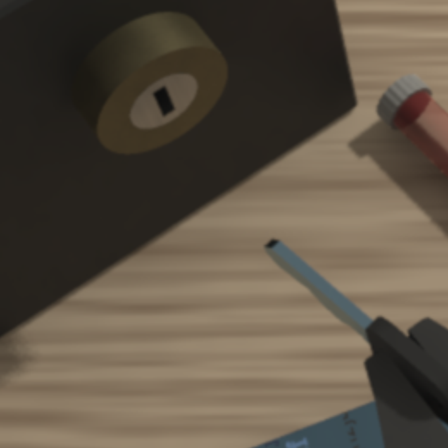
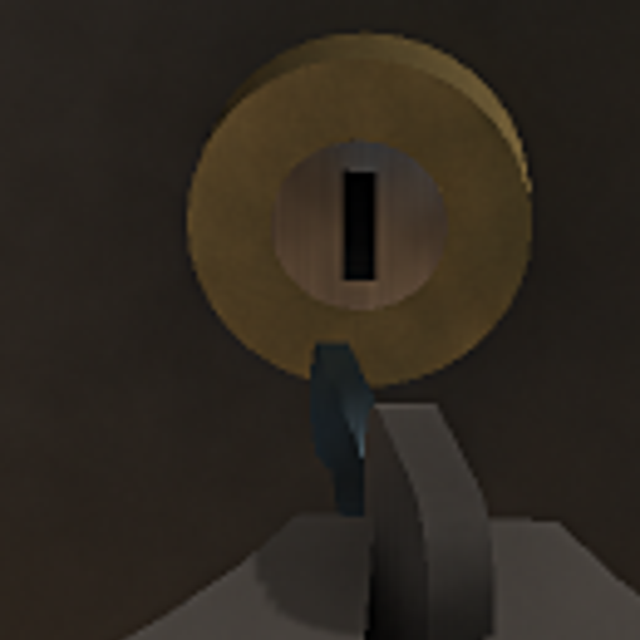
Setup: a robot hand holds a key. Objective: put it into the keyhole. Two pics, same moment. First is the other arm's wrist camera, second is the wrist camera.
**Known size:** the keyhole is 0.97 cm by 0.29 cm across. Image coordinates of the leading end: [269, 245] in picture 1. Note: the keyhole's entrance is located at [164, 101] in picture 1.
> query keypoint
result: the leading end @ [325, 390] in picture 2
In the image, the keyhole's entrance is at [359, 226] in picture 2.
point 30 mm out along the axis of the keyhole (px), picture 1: [245, 208]
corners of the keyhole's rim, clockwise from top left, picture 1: [152, 92], [165, 84], [175, 109], [163, 117]
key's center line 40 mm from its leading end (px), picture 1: [421, 377]
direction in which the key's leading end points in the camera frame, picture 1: [-0.75, -0.57, 0.34]
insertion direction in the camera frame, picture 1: [-0.61, -0.70, 0.37]
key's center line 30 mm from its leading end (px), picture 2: [395, 565]
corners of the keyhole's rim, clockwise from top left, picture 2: [342, 170], [377, 171], [375, 280], [341, 280]
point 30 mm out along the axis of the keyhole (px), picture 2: [343, 345]
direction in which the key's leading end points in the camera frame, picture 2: [-0.18, -0.42, 0.89]
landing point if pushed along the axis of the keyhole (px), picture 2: [349, 225]
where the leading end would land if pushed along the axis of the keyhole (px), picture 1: [160, 103]
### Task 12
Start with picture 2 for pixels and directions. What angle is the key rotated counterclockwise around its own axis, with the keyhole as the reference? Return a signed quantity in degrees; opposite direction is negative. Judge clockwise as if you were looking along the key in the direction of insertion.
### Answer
0.0
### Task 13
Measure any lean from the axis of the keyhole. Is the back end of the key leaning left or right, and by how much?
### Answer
Right, 10.3°
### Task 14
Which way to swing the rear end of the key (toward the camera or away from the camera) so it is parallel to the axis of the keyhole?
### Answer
away
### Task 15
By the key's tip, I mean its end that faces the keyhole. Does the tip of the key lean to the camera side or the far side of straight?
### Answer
It leans to the far side, by 2.8°.
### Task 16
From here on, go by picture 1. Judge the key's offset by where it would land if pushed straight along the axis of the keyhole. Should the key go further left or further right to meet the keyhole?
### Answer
right
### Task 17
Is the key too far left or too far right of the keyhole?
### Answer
left
